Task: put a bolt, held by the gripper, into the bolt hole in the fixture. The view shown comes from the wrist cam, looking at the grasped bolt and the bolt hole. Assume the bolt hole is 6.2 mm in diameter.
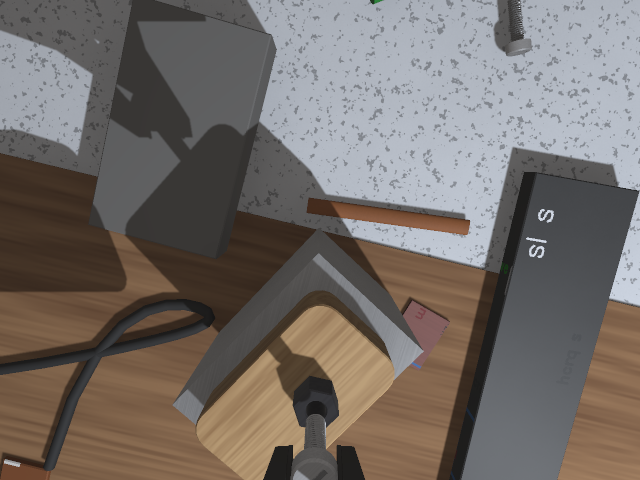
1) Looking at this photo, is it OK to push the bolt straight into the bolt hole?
Yes. It's lined up and straight, so guide it straight in.

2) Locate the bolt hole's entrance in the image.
[315, 411]

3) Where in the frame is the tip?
[315, 422]

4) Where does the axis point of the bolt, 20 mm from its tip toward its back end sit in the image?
[314, 468]

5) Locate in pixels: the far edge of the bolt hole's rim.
[315, 420]

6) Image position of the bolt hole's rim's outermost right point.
[326, 411]

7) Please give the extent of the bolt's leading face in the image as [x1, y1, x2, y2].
[305, 413, 325, 431]

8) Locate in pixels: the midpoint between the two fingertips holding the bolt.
[314, 452]

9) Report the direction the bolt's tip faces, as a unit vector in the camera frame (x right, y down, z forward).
[0.00, -0.15, 0.99]

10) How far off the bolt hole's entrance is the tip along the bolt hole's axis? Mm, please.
6.3 mm

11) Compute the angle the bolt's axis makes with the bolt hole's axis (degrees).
0°
